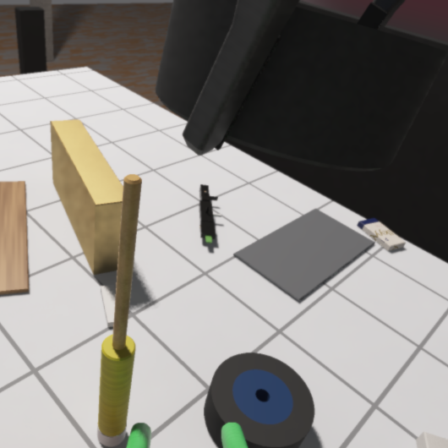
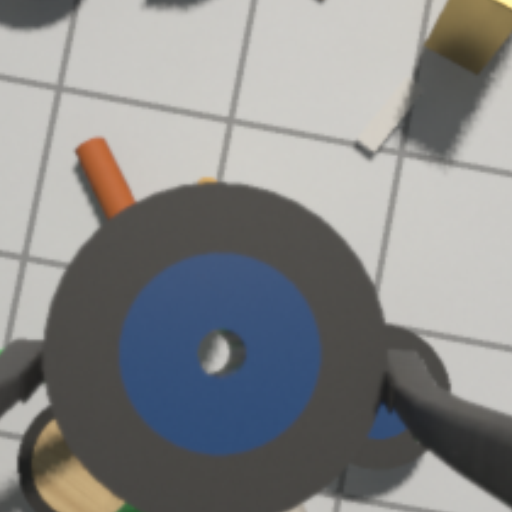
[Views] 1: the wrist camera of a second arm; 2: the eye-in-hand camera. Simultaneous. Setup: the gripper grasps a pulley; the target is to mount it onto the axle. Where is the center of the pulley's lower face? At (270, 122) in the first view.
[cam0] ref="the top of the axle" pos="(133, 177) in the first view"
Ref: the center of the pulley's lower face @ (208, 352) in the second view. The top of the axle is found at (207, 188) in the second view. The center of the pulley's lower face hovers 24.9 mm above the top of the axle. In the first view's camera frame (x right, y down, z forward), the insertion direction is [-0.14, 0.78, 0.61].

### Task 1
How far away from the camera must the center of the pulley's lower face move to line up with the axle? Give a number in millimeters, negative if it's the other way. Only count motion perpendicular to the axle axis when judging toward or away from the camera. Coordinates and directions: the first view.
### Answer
14
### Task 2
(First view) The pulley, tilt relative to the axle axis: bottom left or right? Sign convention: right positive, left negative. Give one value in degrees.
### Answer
-5
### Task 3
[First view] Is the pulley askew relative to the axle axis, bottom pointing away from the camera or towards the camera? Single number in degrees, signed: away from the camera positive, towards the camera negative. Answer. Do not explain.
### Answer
-8
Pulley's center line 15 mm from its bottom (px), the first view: (300, 38)
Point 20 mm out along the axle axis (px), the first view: (139, 98)
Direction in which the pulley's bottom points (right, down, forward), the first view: [-0.24, 0.84, 0.49]
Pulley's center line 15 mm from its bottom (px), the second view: (218, 353)
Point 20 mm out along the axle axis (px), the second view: (199, 163)
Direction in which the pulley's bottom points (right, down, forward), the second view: [-0.19, 0.04, 0.98]
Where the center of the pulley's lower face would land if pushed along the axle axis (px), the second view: (217, 352)
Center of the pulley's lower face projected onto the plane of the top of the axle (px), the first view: (241, 226)
